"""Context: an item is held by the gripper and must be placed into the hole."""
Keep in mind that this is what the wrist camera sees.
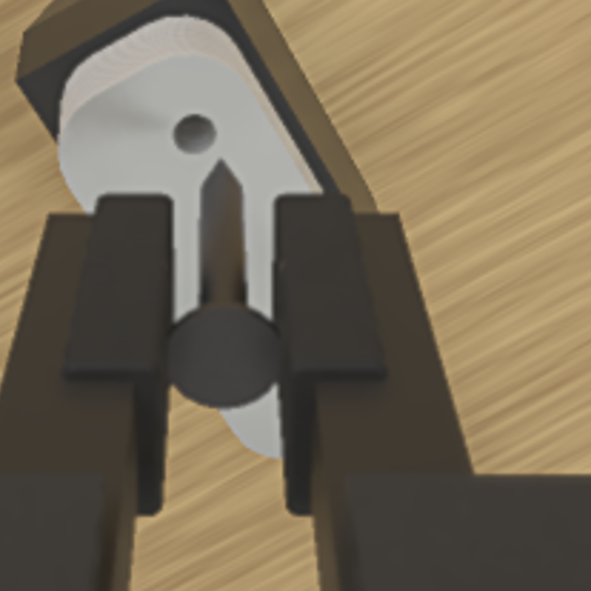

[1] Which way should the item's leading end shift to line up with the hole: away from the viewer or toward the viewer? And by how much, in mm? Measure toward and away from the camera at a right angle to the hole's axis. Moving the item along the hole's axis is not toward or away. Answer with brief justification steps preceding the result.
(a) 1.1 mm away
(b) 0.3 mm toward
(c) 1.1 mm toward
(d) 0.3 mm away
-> Leading end at [221, 161], hole at [194, 134]
Gap along the axis ≈ 6.3 mm
Pushed straight in, it lands at [216, 138]
Its miss has a component of 8.4 px away from the viewer
Scale that way ≈ 7.33 px/mm
Offset = 8.4 / 7.33 = 1.1 mm
So: c
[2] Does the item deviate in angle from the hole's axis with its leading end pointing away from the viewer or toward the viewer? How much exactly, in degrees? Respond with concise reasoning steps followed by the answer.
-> Leading end at [221, 161]
30 mm back along its center line: [223, 310]
If it were straight, that would be at [249, 298]
The difference has a component of 7.0 px away from the viewer
At about 9.02 px/mm, that's 7.0 / 9.02 = 0.8 mm
Its rear end leans asin(0.8 / 30) = 2° that way, so its leading end points toward the viewer
So: toward, 2°
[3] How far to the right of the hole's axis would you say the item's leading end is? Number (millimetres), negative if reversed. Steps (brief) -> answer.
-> Leading end at [221, 161], hole at [194, 134]
Gap along the axis ≈ 6.3 mm
Pushed straight in, it lands at [216, 138]
Its miss has a component of 20.7 px to the right
Scale that way ≈ 8.03 px/mm
Offset = 20.7 / 8.03 = 2.6 mm
So: 2.6
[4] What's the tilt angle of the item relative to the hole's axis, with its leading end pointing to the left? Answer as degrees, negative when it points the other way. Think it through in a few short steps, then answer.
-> Leading end at [221, 161]
30 mm back along its center line: [223, 310]
If it were straight, that would be at [249, 298]
The difference has a component of 28.3 px to the left
At about 10.33 px/mm, that's 28.3 / 10.33 = 2.7 mm
Its rear end leans asin(2.7 / 30) = 5° that way, so its leading end points to the right
So: -5
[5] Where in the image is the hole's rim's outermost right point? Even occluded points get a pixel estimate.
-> [216, 130]
